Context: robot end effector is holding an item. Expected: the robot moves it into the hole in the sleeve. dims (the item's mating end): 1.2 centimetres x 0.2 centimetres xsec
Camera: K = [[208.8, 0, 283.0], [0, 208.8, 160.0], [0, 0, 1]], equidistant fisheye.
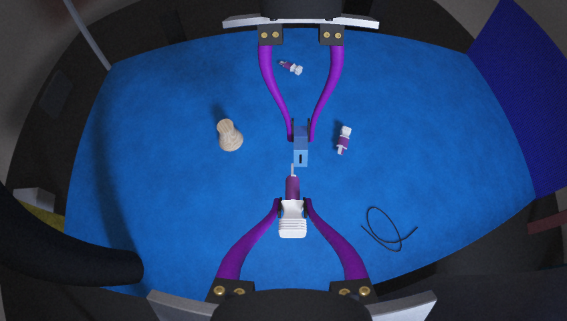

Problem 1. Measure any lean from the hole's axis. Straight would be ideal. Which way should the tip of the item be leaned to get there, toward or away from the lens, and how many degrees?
Away from the lens, 6°

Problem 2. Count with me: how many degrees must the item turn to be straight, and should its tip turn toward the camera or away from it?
6 degrees, away from the camera.

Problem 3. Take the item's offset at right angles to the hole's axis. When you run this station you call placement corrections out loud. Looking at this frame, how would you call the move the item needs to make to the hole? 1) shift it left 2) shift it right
2

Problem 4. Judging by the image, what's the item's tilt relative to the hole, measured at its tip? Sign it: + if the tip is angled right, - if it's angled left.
-2°
